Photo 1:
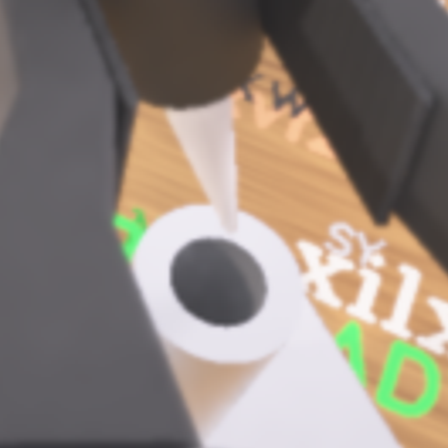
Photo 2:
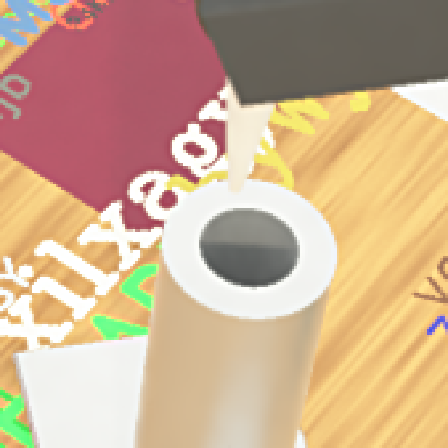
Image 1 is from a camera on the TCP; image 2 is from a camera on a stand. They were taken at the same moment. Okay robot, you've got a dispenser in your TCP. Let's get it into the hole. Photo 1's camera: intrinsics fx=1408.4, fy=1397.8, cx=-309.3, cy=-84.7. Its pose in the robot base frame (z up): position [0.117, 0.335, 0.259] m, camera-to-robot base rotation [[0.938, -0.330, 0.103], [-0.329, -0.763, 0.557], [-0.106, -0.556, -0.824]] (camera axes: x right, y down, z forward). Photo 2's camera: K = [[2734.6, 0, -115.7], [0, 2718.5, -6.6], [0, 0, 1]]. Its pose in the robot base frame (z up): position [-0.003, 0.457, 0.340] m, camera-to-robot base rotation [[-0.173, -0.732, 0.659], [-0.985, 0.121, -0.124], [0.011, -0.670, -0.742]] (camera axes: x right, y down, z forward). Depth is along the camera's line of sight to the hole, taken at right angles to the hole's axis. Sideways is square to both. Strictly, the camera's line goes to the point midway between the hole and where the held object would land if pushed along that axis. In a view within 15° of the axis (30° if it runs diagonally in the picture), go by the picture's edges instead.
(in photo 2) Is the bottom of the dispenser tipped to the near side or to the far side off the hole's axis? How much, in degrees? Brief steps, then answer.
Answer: Bottom at [234, 187]
20 mm back along its center line: [247, 120]
If it were straight, that would be at [253, 76]
The difference has a component of 38.9 px to the near side
At about 6.81 px/mm, that's 38.9 / 6.81 = 5.7 mm
Its rear end leans asin(5.7 / 20) = 17° that way, so its bottom points to the far side
=> far side, 17°
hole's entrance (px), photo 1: [218, 281]
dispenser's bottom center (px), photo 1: [230, 227]
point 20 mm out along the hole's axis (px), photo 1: [252, 223]
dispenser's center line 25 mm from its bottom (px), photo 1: [208, 146]
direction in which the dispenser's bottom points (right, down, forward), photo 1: [0.39, 0.53, 0.76]
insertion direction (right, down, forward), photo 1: [0.11, 0.56, 0.82]
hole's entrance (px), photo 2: [249, 247]
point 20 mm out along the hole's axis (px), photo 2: [268, 142]
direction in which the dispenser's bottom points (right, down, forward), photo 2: [0.05, 0.43, 0.90]
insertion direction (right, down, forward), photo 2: [-0.01, 0.67, 0.74]
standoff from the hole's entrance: 11.3 mm
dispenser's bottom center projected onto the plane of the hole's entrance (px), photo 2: [224, 244]
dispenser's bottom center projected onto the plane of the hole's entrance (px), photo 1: [212, 259]
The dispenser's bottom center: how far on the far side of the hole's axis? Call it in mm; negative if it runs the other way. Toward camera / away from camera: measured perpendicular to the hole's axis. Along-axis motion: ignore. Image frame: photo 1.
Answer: 2.2
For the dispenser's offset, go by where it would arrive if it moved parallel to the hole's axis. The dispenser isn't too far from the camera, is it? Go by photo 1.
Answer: Yes, it is.
